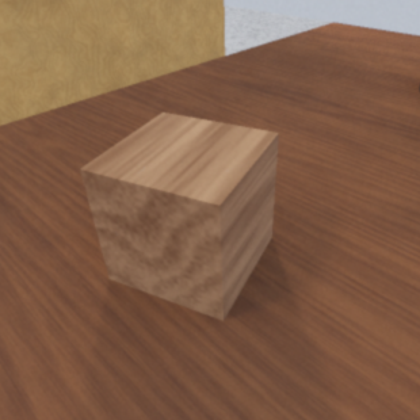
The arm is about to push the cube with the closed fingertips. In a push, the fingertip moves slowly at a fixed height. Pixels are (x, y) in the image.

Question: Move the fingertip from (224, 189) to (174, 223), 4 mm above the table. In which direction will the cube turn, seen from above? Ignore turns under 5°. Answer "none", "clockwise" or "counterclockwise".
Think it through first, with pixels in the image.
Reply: In the image, it goes mostly left.
The center of mass is at (190, 208). Projected to the push's height, it's at (194, 251).
The push's line passes above the center of mass.
Pushing left, above the center of mass, turns it counterclockwise.
Answer: counterclockwise
